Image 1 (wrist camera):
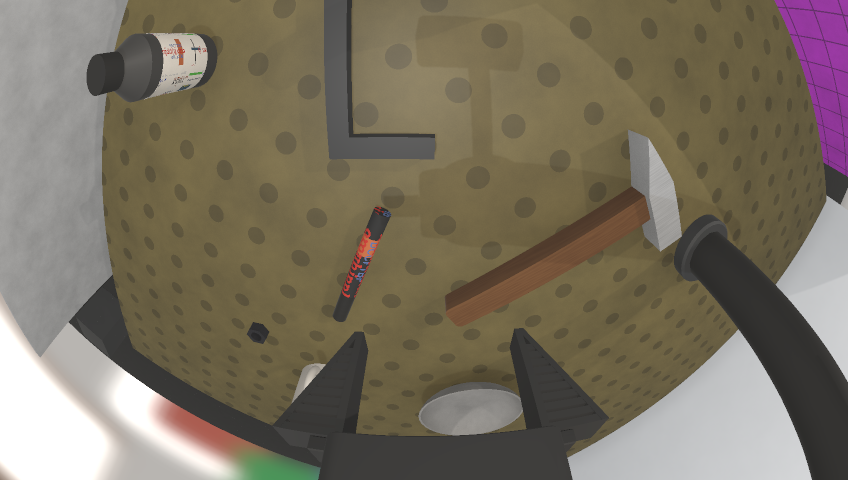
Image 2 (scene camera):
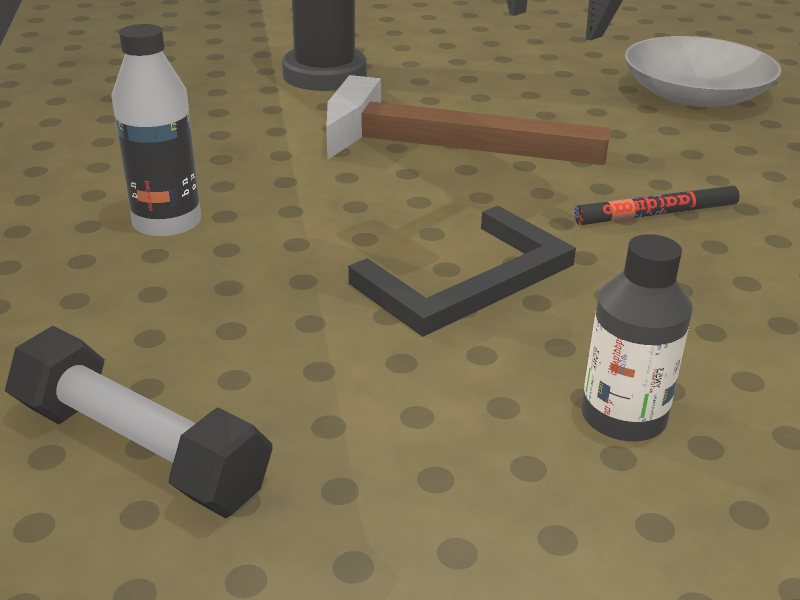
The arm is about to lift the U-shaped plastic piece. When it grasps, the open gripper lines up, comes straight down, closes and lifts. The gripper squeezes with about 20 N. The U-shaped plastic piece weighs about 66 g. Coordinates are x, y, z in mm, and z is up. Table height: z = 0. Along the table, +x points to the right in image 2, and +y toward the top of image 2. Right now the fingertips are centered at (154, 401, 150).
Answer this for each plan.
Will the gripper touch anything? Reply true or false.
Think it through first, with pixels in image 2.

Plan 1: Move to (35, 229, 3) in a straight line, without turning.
Path of the gripper's tip: (554, 25) to (390, 319)
Height above the table: 150 mm to 3 mm
After 235 mm, a finger hits the U-shaped plastic piece at (379, 269).
Answer: true
